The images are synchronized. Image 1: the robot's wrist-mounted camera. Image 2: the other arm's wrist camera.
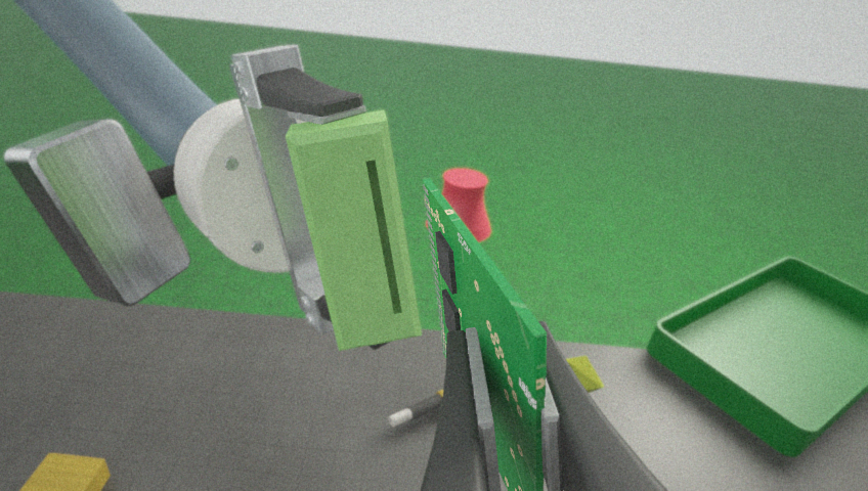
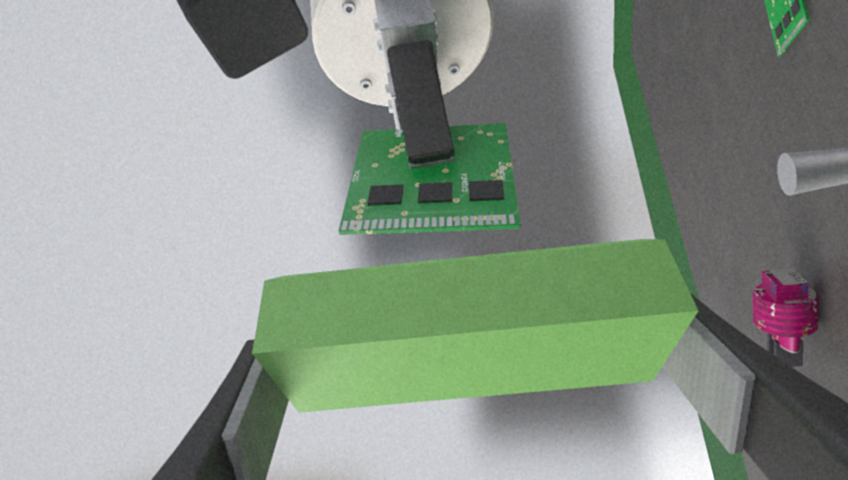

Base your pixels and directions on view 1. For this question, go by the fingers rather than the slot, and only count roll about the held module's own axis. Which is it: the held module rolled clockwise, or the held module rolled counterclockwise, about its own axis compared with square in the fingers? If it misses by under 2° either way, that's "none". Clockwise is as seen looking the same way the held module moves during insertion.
none

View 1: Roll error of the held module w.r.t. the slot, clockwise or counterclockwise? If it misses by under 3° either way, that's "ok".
ok

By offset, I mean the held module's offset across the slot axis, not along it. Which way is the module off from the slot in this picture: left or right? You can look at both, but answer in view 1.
right

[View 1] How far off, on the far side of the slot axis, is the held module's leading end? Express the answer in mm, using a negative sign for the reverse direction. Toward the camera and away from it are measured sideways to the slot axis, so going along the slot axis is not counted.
-4.4

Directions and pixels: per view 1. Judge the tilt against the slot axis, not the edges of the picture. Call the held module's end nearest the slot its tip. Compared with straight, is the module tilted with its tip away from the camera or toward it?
It's tilted with its tip toward the camera.

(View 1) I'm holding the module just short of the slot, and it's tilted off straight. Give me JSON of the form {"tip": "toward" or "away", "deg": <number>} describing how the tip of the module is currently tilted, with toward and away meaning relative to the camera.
{"tip": "toward", "deg": 6}

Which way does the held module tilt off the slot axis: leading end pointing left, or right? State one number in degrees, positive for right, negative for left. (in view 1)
-8

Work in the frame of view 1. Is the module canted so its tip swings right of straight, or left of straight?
Left
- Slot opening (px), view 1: (385, 242)
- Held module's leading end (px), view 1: (436, 273)
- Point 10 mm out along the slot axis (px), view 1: (387, 258)
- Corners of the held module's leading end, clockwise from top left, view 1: (422, 181), (429, 179), (448, 348), (442, 350)
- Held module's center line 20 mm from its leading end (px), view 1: (467, 329)
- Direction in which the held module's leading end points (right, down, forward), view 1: [-0.28, -0.47, 0.84]
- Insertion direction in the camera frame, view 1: [-0.13, -0.42, 0.90]
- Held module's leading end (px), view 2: (427, 230)
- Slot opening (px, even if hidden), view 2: (457, 309)
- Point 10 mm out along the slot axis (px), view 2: (452, 270)
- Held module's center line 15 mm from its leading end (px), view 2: (429, 194)
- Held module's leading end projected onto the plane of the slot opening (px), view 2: (437, 336)
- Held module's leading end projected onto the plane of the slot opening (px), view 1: (420, 220)

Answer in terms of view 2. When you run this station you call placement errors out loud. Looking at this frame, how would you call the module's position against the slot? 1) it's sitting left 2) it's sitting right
1

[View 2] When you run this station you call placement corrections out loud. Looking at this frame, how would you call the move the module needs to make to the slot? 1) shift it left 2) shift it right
2
